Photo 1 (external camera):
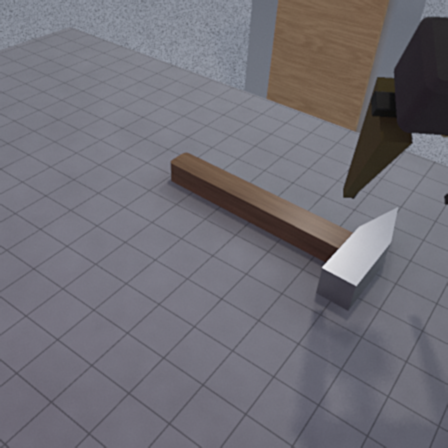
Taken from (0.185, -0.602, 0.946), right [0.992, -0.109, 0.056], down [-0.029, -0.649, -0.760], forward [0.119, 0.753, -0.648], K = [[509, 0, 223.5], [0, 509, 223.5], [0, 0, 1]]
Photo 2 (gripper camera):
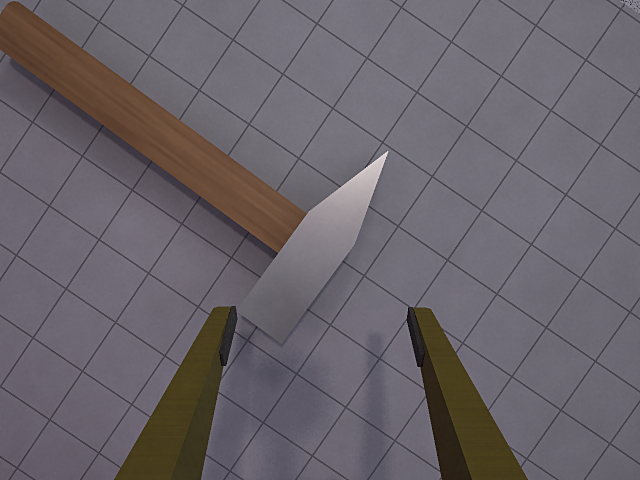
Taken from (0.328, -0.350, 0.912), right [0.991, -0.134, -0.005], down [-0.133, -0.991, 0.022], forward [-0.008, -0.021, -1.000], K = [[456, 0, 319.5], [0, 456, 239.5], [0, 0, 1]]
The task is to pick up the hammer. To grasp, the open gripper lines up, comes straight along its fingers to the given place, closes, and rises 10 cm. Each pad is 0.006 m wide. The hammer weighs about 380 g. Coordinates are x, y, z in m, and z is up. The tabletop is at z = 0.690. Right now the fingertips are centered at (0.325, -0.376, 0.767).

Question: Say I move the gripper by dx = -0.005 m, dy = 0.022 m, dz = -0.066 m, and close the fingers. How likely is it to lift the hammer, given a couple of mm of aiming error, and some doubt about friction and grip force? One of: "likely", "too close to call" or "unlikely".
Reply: too close to call

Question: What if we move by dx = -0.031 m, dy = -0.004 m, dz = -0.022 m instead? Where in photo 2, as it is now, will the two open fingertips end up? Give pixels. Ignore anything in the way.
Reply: (165, 322) and (312, 323)

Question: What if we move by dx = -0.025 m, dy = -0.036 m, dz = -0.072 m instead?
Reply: (223, 367) and (336, 367)

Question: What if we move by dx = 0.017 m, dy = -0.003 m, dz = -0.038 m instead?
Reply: (297, 298) and (432, 298)

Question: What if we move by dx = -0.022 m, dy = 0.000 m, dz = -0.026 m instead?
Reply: (190, 307) and (335, 308)

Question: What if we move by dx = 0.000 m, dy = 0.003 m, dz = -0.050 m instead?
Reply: (257, 284) and (384, 285)
